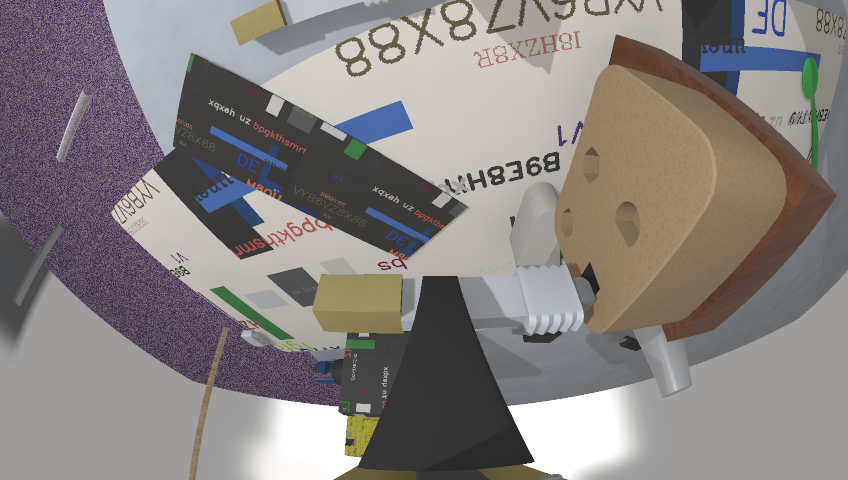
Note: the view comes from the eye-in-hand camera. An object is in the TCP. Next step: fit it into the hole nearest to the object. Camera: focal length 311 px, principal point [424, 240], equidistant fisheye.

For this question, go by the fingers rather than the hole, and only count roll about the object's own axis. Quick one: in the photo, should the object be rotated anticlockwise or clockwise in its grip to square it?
It should be rotated clockwise in its grip.
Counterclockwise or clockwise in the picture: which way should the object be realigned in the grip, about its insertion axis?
clockwise
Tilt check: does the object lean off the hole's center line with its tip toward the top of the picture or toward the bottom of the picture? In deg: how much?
1.0° up
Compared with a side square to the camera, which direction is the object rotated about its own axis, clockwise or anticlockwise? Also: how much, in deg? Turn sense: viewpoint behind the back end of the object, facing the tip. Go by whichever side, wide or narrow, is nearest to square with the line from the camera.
34.2° anticlockwise
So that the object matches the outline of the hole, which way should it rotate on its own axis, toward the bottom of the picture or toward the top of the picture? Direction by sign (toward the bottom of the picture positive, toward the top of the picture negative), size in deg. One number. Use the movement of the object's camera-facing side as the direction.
4.2
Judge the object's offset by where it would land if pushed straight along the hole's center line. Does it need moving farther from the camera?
Yes.
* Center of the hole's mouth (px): [589, 282]
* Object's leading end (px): [589, 294]
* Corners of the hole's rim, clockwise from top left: [589, 261], [600, 289], [589, 303], [580, 276]
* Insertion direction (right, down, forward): [1.00, 0.00, 0.00]
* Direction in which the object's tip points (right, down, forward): [1.00, -0.02, -0.01]
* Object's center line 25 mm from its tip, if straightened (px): [513, 299]
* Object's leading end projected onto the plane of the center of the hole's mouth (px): [593, 294]
